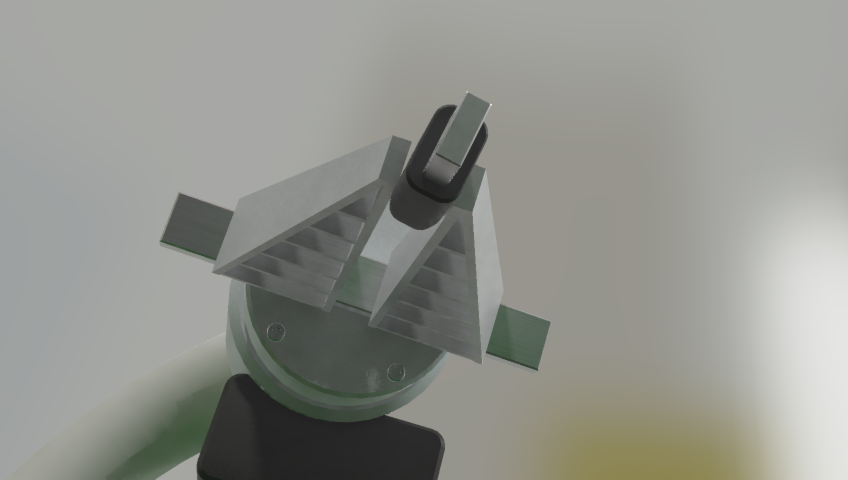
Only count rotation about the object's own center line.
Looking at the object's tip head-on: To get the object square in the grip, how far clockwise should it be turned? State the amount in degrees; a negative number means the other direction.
-8.5
